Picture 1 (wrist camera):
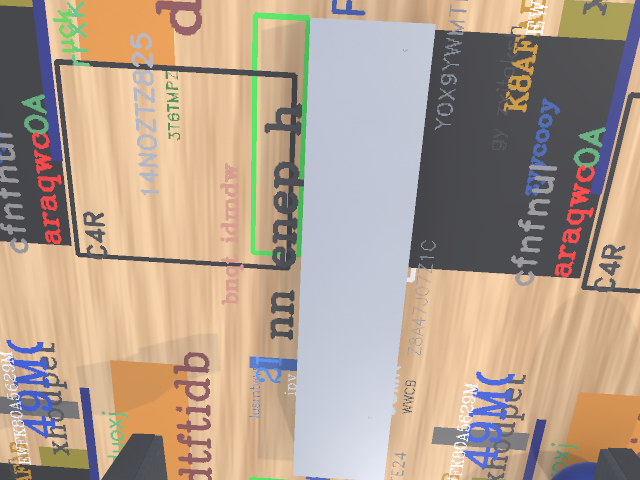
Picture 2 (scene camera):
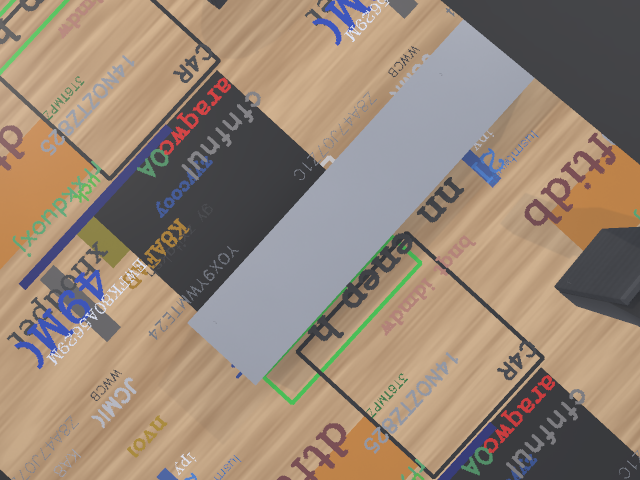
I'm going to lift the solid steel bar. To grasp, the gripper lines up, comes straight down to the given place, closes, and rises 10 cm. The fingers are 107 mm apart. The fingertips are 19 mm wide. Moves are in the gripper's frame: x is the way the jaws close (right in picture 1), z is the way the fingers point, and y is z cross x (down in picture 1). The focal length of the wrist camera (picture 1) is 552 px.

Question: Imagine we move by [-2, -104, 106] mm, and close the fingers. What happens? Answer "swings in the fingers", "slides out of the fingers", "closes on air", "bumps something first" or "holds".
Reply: swings in the fingers

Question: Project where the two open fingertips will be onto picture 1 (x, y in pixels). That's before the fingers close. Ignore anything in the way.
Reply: [220, 29] and [515, 29]

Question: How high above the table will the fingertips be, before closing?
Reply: 6 mm
